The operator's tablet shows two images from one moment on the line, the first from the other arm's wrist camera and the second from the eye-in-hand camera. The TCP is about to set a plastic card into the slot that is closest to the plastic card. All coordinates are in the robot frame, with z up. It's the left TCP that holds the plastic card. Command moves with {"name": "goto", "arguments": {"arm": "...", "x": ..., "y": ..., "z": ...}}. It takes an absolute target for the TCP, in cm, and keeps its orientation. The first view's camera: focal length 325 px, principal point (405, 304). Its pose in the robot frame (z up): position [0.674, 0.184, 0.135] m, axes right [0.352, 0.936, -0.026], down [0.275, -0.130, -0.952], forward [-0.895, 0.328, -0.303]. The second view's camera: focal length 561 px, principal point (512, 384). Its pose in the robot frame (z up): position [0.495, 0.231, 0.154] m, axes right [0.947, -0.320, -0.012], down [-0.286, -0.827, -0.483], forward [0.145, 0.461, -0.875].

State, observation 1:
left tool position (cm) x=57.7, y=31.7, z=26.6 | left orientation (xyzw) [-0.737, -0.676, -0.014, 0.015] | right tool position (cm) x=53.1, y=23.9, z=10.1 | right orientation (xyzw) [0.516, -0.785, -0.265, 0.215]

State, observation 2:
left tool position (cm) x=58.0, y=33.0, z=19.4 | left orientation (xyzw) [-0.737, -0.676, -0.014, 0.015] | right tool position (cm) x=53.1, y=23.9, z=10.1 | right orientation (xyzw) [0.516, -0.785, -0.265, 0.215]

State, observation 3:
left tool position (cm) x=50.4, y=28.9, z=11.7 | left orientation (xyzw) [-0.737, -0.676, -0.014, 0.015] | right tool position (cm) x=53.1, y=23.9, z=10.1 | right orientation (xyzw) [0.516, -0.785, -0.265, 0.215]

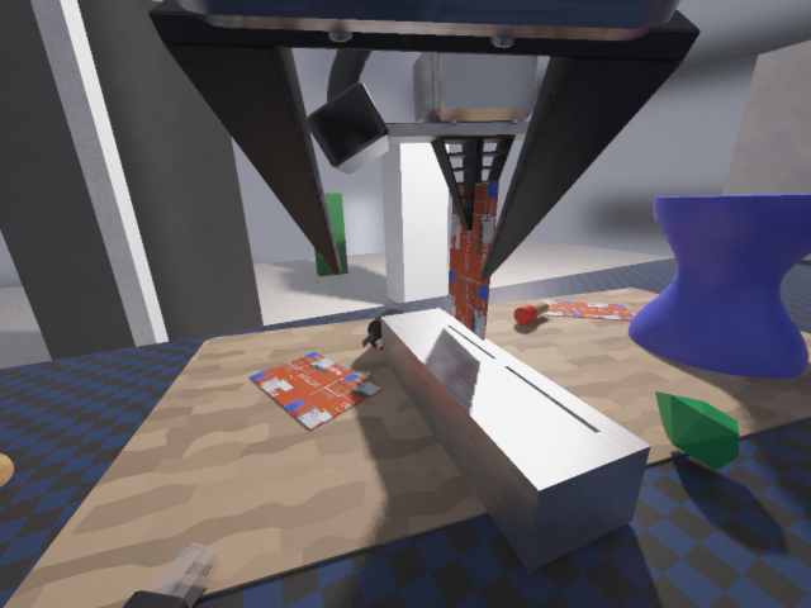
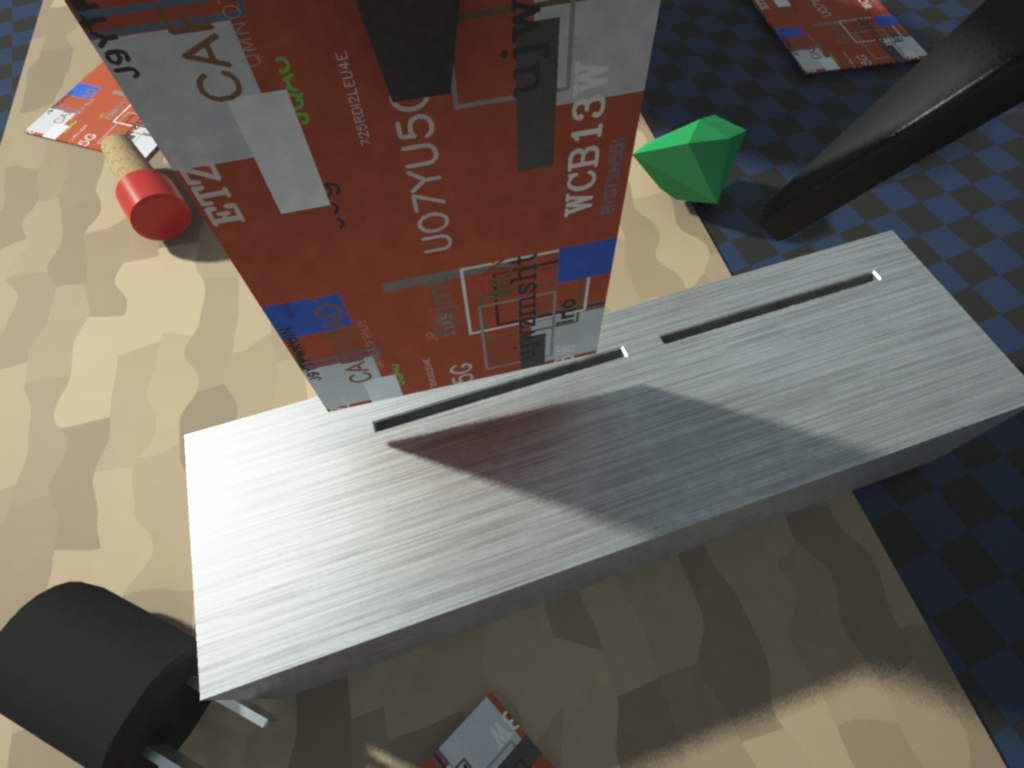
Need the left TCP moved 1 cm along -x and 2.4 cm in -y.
{"name": "goto", "arguments": {"arm": "left", "x": 49.4, "y": 26.5, "z": 11.7}}
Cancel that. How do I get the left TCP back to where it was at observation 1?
{"name": "goto", "arguments": {"arm": "left", "x": 57.7, "y": 31.7, "z": 26.6}}
